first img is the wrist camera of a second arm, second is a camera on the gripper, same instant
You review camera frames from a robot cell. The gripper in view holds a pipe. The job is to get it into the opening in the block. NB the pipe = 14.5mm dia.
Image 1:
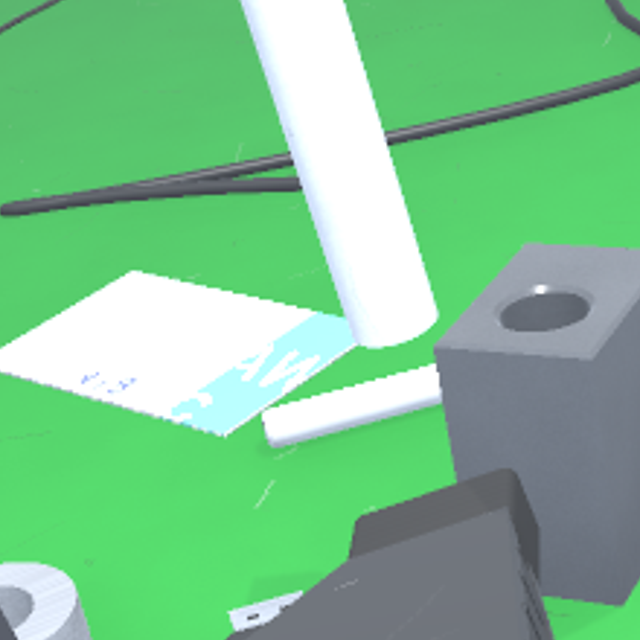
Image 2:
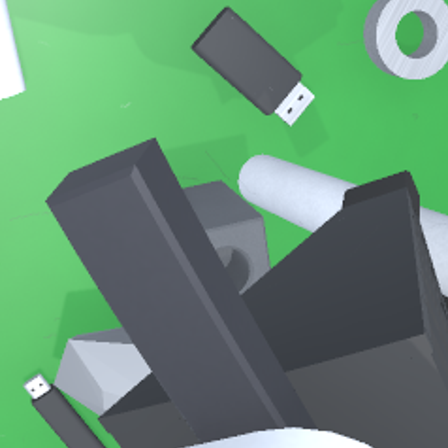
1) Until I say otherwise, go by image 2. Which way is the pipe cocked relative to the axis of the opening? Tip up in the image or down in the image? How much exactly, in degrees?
down, 3°
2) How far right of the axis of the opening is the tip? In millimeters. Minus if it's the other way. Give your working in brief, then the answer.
Tip at (261, 179), opening at (226, 274)
Gap along the axis ≈ 11.5 mm
Pushed straight in, it lands at (250, 171)
Its miss has a component of 29.5 px right
Scale that way ≈ 3.19 px/mm
Offset = 29.5 / 3.19 = 9.2 mm
=> 9.2
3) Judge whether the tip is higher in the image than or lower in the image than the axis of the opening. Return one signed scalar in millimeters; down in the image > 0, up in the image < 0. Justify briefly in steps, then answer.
Tip at (261, 179), opening at (226, 274)
Gap along the axis ≈ 11.5 mm
Pushed straight in, it lands at (250, 171)
Its miss has a component of 99.4 px up in the image
Scale that way ≈ 3.17 px/mm
Offset = 99.4 / 3.17 = 31.4 mm
=> -31.4
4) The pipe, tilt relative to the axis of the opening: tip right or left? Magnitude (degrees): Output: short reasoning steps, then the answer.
Tip at (261, 179)
50 mm back along its center line: (350, 215)
If it were straight, that would be at (329, 228)
The difference has a component of 21.9 px right
At about 4.04 px/mm, that's 21.9 / 4.04 = 5.4 mm
Its back end leans asin(5.4 / 50) = 6° that way, so its tip points left
=> left, 6°
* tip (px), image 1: (394, 325)
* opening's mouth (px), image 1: (544, 307)
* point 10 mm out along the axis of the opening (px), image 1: (536, 255)
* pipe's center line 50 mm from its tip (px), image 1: (300, 28)
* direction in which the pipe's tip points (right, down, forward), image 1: [0.27, 0.81, 0.52]
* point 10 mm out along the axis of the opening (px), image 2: (235, 285)
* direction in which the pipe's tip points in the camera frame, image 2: [-0.53, -0.19, 0.83]
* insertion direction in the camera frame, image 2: [-0.44, -0.25, 0.86]
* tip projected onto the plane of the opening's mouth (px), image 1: (406, 387)
